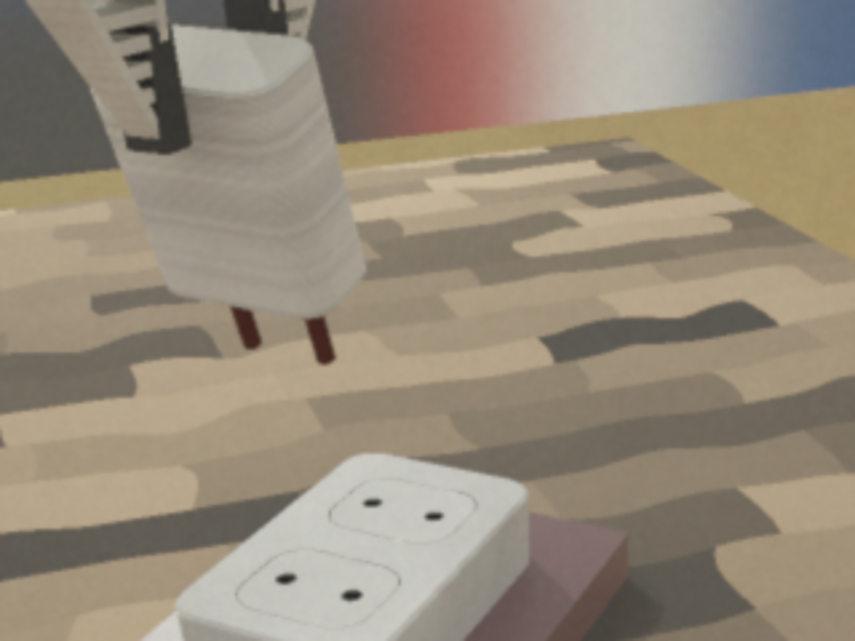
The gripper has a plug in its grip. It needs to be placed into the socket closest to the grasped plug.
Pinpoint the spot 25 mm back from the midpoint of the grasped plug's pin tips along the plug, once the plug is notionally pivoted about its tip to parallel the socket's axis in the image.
(273, 236)
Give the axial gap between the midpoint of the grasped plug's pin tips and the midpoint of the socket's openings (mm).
60.5
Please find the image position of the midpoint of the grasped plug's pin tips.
(289, 352)
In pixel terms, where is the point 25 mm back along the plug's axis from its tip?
(257, 250)
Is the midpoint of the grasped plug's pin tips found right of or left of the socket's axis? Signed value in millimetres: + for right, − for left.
0.8
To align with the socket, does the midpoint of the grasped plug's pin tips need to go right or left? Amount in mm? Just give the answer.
0.8 mm left
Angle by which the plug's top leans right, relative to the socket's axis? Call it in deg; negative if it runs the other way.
-8
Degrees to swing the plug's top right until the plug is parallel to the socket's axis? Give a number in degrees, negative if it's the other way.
8
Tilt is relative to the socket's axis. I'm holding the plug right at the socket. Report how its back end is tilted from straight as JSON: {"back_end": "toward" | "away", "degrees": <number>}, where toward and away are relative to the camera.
{"back_end": "toward", "degrees": 13}
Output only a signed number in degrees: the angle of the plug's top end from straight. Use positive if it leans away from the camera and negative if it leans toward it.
-13
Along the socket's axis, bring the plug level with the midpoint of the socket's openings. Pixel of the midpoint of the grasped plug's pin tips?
(322, 588)
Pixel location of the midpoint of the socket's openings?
(318, 587)
